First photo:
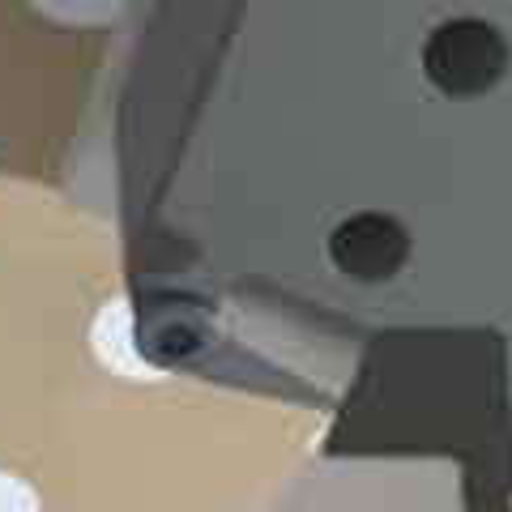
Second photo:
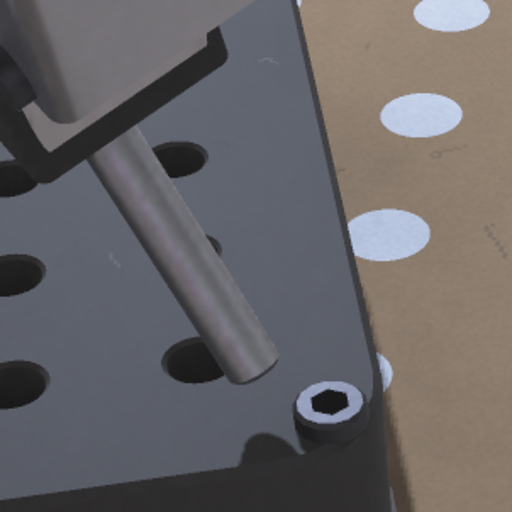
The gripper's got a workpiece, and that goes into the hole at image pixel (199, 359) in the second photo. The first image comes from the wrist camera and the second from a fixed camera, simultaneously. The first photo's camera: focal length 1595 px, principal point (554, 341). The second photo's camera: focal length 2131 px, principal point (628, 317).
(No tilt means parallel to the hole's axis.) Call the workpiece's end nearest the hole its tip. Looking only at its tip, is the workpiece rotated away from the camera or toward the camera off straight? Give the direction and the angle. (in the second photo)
Toward the camera, 19°
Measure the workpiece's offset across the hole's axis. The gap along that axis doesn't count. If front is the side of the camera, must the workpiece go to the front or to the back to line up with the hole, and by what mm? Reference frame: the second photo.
To the back, 8.4 mm.
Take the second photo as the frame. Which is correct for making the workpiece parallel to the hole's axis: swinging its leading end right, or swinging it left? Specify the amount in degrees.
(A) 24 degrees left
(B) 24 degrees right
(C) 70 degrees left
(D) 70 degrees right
A
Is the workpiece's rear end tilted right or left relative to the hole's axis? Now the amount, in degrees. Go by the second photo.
Left, 24 degrees
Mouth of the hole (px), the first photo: (367, 248)
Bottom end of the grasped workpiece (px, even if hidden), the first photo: (246, 306)
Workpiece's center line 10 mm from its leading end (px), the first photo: (320, 345)
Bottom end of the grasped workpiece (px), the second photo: (257, 371)
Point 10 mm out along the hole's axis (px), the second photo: (187, 275)
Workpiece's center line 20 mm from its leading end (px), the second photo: (141, 189)
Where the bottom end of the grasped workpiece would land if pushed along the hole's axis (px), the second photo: (261, 408)
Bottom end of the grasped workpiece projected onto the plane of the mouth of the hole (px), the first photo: (240, 272)
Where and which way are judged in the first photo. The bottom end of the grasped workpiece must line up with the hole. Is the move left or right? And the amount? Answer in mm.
Right, 9.9 mm
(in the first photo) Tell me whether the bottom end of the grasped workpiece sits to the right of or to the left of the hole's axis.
Left
